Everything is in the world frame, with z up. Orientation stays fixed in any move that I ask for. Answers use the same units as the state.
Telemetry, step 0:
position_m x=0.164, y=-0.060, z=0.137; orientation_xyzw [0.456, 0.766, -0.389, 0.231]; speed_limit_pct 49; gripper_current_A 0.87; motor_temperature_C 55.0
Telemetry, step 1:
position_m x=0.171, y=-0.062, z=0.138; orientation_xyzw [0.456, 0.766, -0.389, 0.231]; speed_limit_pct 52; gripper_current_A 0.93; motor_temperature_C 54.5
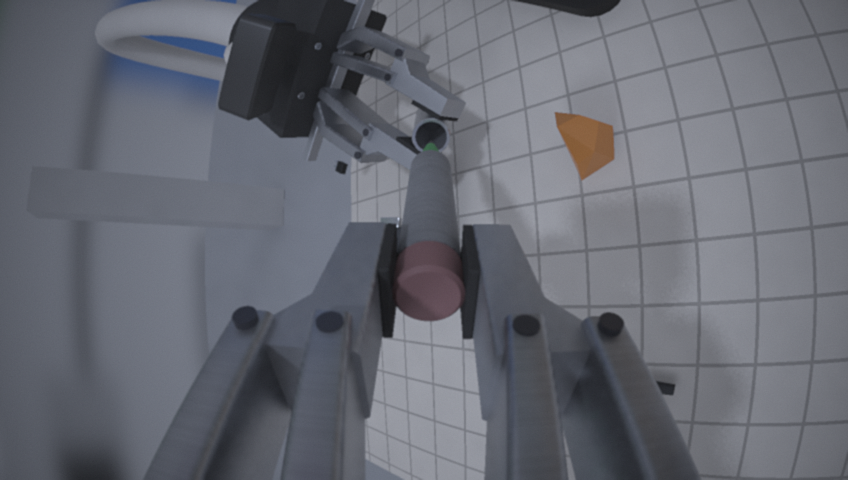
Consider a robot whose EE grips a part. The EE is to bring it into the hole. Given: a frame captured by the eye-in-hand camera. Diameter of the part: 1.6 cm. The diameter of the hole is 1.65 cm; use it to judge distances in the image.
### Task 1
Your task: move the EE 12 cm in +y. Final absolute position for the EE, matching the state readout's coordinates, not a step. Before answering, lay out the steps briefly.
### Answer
Now at x=0.171, y=-0.062, z=0.138
Move by x=0.000, y=0.120, z=0.000
x: 0.171 + 0.000 = 0.171
y: -0.062 + 0.120 = 0.058
z: 0.138 + 0.000 = 0.138
So: x=0.171, y=0.058, z=0.138

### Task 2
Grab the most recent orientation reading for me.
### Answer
[0.456, 0.766, -0.389, 0.231]

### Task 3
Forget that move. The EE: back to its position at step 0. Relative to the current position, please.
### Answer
x=-0.007, y=0.002, z=-0.001
